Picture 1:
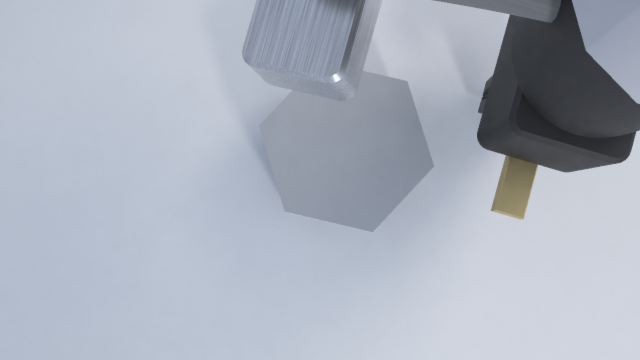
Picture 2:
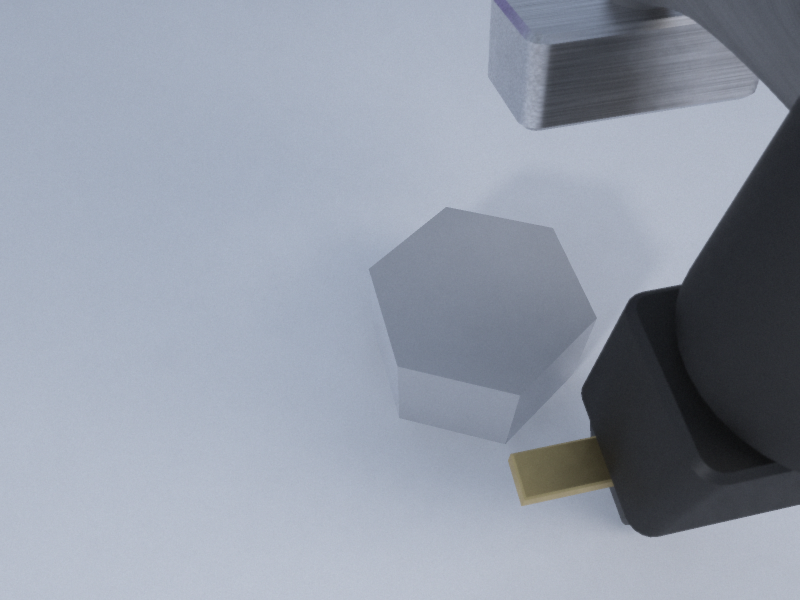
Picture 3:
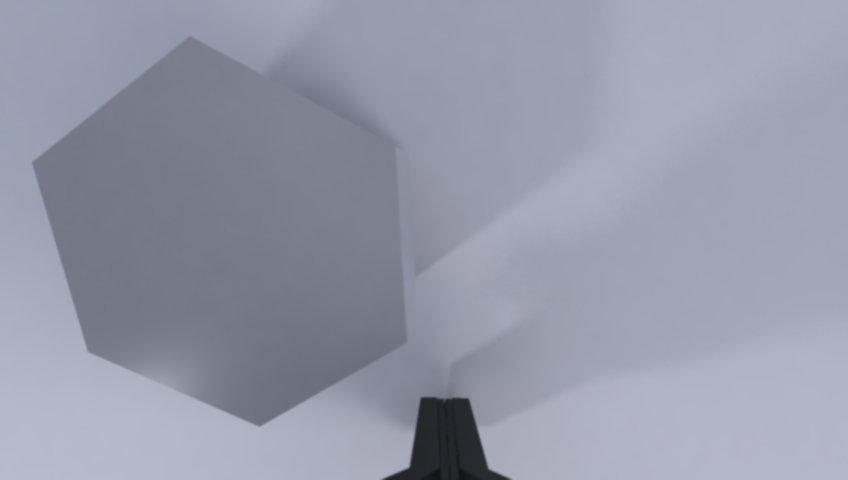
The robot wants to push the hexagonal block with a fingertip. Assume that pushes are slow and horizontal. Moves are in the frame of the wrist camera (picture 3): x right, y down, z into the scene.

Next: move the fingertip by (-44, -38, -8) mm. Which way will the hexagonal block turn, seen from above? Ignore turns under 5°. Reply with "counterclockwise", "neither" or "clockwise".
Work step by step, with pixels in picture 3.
The push goes from (443, 427) to (288, 308).
In picture 3, it goes mostly left.
The center of mass is at (276, 235). Projected to the push's height, it's at (295, 227).
The push's line passes below the center of mass.
Pushing left, below the center of mass, turns it clockwise.
Answer: clockwise

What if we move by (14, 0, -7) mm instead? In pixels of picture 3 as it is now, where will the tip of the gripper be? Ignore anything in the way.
(495, 441)
